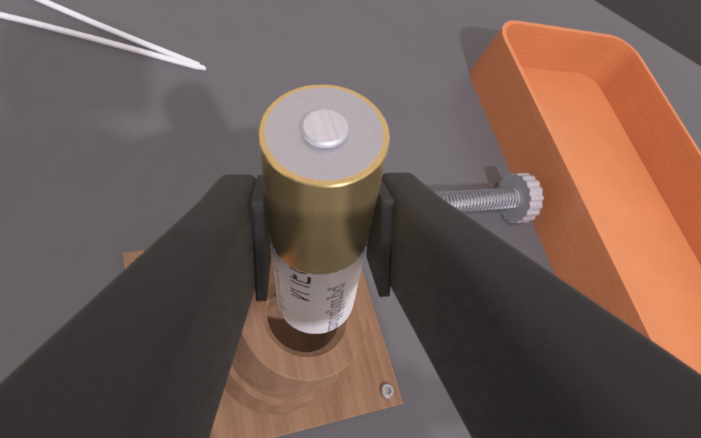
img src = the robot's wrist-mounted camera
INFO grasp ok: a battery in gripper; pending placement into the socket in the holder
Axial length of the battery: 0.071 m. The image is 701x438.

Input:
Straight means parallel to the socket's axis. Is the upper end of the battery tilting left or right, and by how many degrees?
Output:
Left, 16 degrees
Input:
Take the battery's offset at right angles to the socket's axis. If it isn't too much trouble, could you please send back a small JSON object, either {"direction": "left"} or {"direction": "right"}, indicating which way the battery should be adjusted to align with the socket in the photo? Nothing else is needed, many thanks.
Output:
{"direction": "right"}
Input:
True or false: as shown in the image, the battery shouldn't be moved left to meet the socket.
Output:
True
